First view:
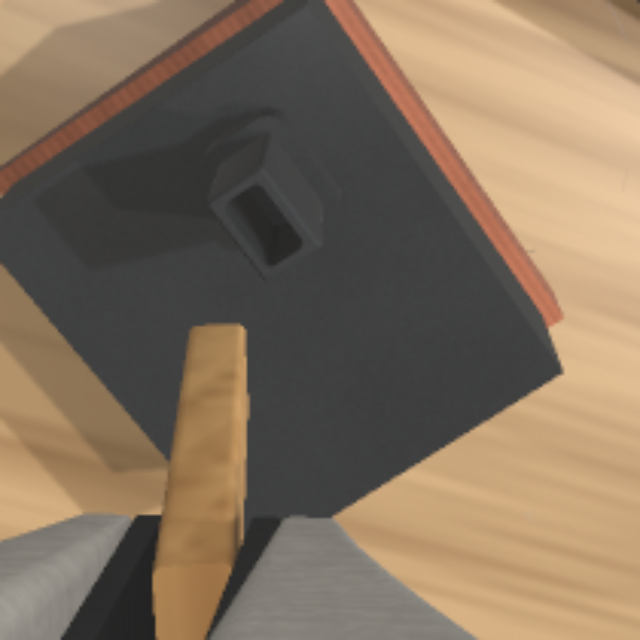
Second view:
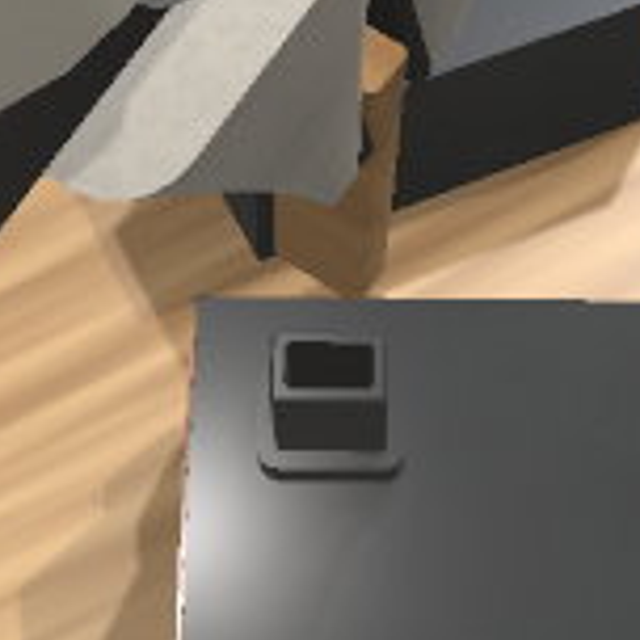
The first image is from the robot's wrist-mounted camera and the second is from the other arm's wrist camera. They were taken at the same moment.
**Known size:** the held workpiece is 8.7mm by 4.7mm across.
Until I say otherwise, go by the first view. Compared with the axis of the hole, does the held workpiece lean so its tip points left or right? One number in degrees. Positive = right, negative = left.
-4
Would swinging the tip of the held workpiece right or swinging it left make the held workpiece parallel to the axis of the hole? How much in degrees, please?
Right, 4 deg
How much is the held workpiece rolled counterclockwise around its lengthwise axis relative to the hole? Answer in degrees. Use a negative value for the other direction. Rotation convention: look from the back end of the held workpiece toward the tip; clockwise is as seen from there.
-34
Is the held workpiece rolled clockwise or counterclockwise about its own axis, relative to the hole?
Clockwise
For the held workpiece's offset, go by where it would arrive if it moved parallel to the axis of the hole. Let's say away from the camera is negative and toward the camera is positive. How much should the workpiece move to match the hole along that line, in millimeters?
+2 mm
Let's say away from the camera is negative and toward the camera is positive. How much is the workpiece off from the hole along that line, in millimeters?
-2 mm
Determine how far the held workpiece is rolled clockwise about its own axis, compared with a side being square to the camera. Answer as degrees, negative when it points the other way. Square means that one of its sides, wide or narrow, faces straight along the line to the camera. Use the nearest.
-7
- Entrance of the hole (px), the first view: (263, 226)
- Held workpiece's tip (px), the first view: (219, 371)
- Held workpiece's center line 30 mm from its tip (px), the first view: (199, 590)
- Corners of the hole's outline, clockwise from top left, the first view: (220, 206), (258, 181), (306, 245), (268, 269)
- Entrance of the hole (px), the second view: (329, 365)
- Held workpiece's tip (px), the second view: (330, 259)
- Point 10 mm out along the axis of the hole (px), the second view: (327, 326)
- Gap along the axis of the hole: 3.1 cm
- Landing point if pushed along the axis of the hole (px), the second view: (336, 390)
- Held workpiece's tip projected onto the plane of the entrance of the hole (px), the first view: (248, 244)
